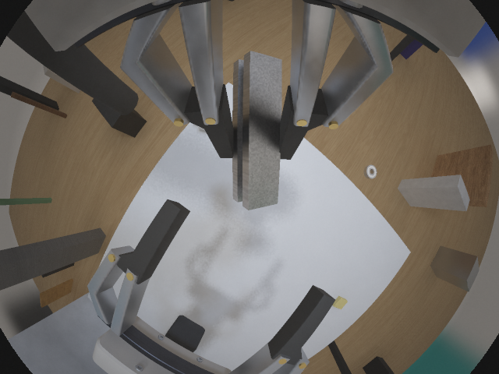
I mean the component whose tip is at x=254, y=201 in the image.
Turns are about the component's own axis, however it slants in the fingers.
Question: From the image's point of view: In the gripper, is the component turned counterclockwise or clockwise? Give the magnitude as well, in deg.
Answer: Counterclockwise, 31 degrees
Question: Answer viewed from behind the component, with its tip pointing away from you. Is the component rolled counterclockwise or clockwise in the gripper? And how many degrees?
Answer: Counterclockwise, 31 degrees
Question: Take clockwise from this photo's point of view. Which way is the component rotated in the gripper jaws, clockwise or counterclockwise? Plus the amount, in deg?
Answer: Counterclockwise, 31 degrees
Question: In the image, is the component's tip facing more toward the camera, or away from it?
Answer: Away
